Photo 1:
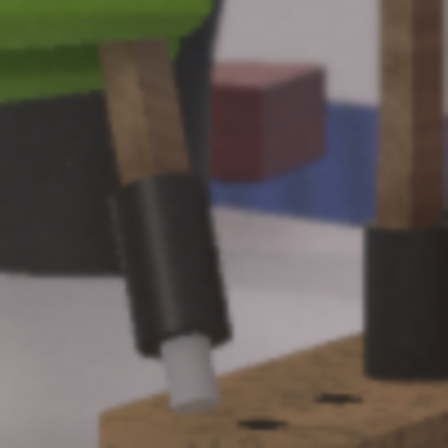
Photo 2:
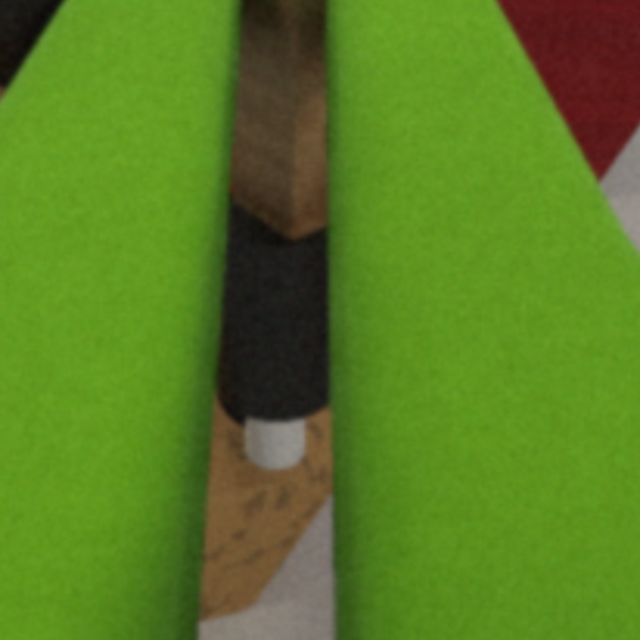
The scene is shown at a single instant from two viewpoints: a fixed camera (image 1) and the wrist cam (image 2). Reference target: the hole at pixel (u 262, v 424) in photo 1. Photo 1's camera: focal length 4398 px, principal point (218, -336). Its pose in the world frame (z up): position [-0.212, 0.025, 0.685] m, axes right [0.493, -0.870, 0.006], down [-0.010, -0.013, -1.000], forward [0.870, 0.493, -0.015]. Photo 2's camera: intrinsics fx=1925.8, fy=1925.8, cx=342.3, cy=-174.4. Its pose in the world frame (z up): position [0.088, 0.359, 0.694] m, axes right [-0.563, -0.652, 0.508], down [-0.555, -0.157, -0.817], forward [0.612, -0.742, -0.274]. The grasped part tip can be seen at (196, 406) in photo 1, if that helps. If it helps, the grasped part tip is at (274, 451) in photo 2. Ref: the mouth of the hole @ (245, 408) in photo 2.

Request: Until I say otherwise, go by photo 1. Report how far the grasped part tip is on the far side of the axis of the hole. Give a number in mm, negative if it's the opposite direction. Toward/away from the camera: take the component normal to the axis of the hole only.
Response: -4

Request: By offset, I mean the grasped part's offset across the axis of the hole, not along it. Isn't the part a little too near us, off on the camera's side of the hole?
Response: Yes

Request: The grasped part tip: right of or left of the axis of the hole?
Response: Left

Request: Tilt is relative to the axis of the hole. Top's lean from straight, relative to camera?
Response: 27° away from the camera.

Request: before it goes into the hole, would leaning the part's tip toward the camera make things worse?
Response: yes

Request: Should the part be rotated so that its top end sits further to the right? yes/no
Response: yes

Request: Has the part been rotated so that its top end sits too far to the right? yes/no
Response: no
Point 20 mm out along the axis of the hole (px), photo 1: (264, 221)
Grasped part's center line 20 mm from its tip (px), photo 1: (162, 213)
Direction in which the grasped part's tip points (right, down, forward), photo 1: [0.17, 0.89, -0.43]
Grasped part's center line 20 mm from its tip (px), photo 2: (281, 238)
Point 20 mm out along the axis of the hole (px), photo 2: (364, 231)
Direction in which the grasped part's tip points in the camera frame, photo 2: [-0.04, 0.94, 0.33]
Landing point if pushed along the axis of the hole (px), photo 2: (259, 474)
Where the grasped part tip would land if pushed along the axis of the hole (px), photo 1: (195, 432)
